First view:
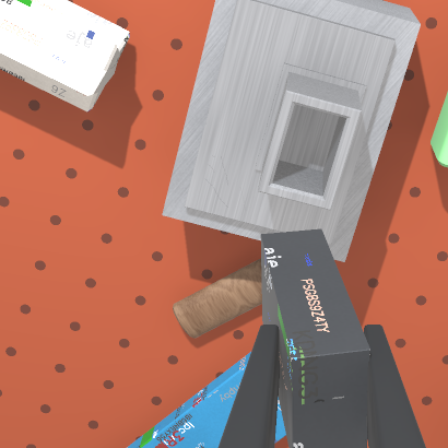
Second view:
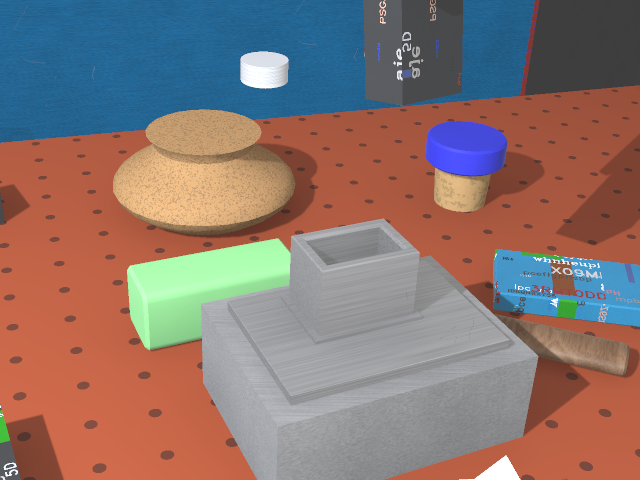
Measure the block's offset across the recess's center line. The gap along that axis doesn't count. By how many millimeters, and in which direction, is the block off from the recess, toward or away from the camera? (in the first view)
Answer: 15.4 mm away from the camera

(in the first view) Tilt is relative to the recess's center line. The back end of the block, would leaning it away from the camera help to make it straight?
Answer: No

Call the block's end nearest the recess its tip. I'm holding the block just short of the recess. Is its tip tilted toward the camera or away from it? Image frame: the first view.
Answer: Toward the camera.

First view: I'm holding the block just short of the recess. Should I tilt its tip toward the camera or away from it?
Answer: Away from the camera.

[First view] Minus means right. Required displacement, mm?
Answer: -2.7 mm

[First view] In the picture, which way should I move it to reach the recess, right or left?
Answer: right

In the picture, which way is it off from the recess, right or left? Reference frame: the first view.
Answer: left

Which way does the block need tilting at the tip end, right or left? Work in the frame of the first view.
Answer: Right

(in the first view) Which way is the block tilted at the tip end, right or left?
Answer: Left

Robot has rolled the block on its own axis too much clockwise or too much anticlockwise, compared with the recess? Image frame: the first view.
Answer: anticlockwise
